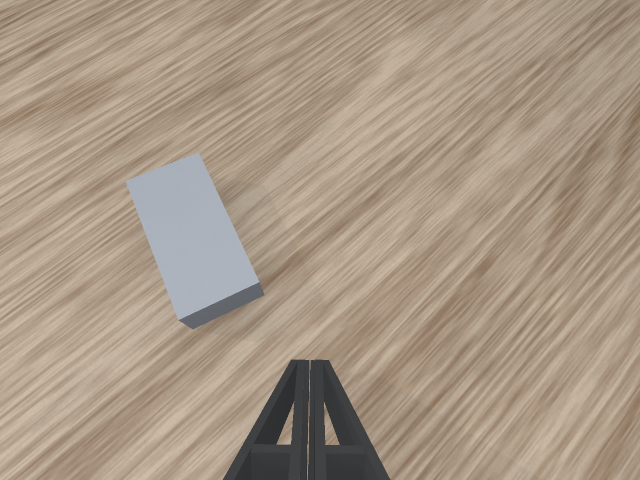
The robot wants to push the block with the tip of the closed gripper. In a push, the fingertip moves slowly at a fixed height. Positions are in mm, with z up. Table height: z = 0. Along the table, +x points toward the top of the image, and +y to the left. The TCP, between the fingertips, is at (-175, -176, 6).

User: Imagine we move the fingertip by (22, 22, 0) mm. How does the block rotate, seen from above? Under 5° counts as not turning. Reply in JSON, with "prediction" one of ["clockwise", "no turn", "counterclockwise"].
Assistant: {"prediction": "no turn"}

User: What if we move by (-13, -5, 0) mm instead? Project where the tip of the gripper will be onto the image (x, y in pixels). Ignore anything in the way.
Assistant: (328, 434)

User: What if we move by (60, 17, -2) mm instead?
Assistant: (256, 174)
